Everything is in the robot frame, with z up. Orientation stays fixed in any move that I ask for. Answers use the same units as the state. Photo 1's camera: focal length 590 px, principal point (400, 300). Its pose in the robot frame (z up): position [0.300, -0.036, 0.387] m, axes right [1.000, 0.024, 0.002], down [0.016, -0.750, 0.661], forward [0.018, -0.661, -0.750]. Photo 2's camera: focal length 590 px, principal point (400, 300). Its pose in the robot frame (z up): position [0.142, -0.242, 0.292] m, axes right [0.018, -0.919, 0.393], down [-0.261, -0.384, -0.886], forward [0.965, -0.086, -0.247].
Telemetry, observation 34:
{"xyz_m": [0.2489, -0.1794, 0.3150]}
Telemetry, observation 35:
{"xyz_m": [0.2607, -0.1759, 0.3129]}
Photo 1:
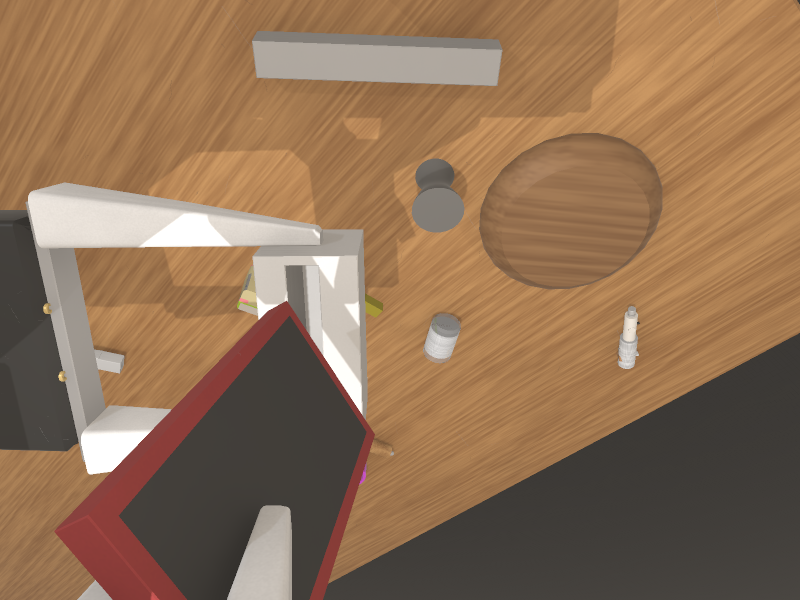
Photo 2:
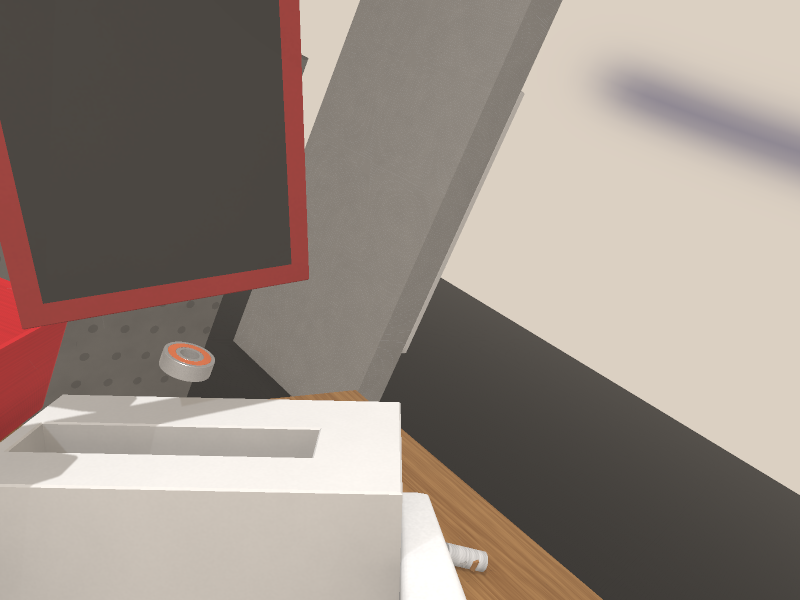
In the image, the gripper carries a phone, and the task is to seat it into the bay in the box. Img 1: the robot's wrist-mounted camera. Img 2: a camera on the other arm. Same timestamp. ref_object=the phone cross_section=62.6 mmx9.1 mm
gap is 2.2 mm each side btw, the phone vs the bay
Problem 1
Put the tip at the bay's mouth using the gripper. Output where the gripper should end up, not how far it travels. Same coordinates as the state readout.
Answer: [0.2502, -0.1879, 0.2836]
